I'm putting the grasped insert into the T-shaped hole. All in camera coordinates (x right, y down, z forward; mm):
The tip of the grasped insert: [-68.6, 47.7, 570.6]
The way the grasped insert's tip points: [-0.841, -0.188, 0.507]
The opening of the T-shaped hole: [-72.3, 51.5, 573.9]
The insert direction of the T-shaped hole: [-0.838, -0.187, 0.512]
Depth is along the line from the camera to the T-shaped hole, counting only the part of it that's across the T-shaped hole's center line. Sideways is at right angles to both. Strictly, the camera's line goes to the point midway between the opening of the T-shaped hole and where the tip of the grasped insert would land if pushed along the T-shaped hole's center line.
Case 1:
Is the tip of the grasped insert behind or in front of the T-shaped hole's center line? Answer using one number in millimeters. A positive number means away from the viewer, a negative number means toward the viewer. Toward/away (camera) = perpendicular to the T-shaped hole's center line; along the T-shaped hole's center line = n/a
-2
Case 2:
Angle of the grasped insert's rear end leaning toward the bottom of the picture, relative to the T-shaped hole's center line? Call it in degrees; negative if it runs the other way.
0
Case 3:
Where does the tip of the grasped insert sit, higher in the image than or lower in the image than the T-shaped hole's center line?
Higher
